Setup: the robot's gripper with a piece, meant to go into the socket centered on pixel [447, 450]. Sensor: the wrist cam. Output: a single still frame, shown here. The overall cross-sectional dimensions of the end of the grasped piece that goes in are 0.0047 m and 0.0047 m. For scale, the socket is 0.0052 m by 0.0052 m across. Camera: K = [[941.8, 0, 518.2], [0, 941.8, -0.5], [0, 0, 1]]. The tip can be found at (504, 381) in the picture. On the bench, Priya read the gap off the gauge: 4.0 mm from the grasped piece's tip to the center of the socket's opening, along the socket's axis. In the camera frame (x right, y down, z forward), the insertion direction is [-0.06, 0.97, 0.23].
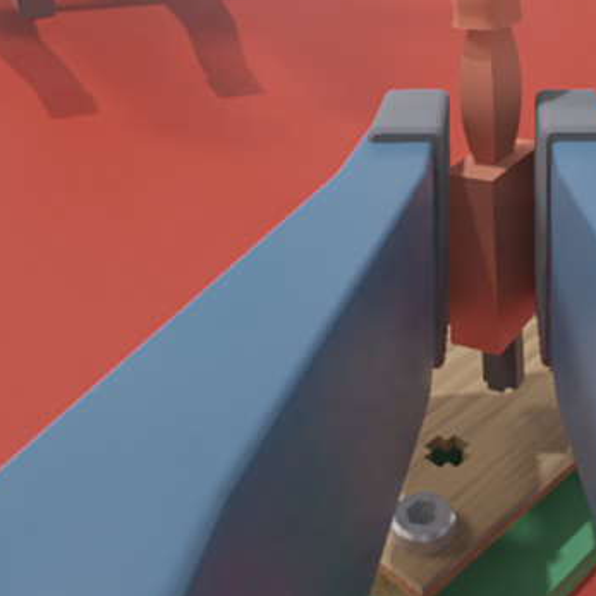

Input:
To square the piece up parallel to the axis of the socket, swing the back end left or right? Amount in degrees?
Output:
Right, 5 deg
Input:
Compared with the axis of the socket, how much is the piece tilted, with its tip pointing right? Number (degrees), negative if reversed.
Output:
+5
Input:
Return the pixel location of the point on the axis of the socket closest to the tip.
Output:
(448, 420)
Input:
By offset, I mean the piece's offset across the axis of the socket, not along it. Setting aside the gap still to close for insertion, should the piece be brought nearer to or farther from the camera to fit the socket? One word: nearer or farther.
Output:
nearer
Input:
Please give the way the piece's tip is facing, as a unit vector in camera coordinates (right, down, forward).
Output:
[0.04, 0.98, 0.18]
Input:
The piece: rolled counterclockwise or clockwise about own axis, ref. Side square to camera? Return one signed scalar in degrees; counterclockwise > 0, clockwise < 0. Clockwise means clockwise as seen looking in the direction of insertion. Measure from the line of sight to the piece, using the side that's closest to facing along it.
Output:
-28
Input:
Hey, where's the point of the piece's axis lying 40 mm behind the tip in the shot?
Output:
(490, 65)
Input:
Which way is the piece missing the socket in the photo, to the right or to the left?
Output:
It's missing it to the right.
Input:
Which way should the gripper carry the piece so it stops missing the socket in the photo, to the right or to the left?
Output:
It should carry it to the left.
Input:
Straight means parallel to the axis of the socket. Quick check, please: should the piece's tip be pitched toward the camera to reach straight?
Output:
No
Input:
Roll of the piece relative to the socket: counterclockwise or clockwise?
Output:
Counterclockwise
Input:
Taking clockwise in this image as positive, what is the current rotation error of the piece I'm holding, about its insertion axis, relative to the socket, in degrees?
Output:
-13°
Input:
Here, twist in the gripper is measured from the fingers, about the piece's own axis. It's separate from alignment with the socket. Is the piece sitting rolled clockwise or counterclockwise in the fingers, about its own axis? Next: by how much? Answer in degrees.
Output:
Clockwise, 27 deg
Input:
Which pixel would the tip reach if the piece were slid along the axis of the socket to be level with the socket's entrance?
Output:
(502, 410)
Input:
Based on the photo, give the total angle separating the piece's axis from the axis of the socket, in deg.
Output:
6 deg
